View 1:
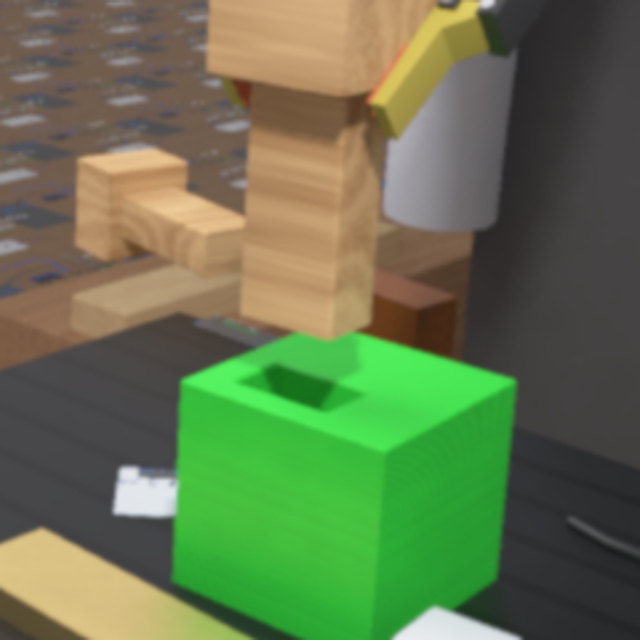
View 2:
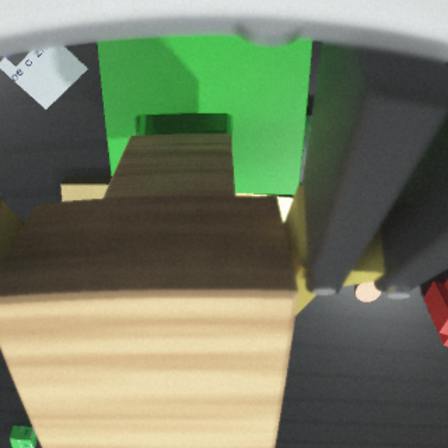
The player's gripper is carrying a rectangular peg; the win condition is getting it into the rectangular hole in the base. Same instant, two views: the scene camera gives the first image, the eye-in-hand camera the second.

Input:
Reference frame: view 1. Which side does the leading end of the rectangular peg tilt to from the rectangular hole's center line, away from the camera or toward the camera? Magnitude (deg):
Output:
Toward, 0.4°
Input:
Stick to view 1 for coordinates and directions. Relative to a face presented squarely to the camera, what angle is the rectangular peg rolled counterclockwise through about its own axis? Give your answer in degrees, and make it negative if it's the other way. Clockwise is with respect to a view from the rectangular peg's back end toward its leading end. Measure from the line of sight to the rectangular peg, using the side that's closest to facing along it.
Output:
-34.0
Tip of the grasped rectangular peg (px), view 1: x=304, y=318
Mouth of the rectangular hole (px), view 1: x=300, y=386
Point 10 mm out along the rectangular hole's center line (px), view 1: x=302, y=360
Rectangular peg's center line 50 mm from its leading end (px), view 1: x=313, y=183
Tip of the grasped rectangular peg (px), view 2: x=180, y=164
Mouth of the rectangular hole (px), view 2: x=184, y=142
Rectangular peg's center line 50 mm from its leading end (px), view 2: x=171, y=221
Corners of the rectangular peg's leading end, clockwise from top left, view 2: x=129, y=135, x=231, y=133, x=230, y=192, x=134, y=194
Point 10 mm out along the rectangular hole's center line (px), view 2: x=183, y=150
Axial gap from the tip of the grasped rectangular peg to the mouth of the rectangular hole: 26.1 mm
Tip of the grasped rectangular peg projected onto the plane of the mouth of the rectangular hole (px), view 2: x=184, y=142
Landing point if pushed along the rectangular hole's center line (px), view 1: x=300, y=386
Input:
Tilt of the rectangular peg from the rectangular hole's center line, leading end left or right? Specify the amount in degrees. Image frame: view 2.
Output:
Right, 0.3°
